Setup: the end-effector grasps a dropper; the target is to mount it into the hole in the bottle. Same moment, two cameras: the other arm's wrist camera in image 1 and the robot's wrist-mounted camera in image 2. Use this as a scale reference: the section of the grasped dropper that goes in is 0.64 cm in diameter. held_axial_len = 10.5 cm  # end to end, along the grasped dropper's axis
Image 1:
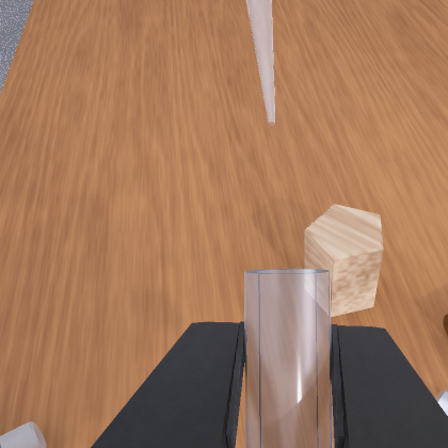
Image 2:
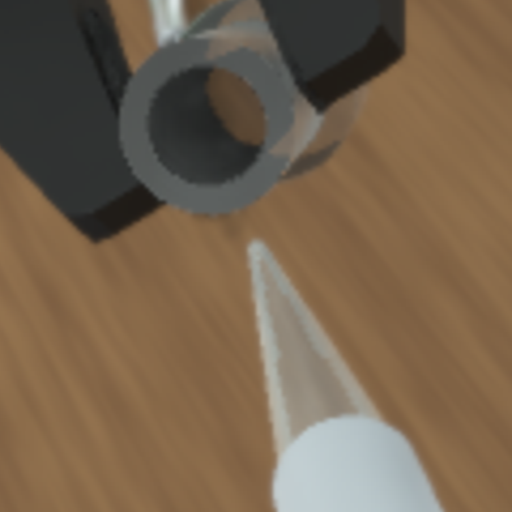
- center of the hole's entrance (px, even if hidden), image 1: [287, 271]
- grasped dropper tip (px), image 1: [272, 123]
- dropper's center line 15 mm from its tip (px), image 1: [264, 55]
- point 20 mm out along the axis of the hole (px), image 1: [285, 151]
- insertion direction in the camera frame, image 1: [0.01, 1.00, -0.03]
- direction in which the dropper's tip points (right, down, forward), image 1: [0.11, 0.96, -0.27]
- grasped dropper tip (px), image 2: [257, 249]
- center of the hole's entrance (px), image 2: [207, 126]
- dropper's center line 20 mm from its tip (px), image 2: [295, 350]
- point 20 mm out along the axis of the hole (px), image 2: [173, 148]
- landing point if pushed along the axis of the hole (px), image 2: [290, 202]
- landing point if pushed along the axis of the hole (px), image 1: [273, 274]

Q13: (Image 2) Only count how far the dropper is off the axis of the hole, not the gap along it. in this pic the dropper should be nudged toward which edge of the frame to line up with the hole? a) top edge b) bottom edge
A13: a

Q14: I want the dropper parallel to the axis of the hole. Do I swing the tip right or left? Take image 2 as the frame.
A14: right

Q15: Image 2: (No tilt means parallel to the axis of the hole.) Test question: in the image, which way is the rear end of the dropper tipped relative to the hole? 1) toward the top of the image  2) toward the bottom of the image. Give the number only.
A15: 2

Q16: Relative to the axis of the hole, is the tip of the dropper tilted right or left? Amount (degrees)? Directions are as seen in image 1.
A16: right, 5 deg

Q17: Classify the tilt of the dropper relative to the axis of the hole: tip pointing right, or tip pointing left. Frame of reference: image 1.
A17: right
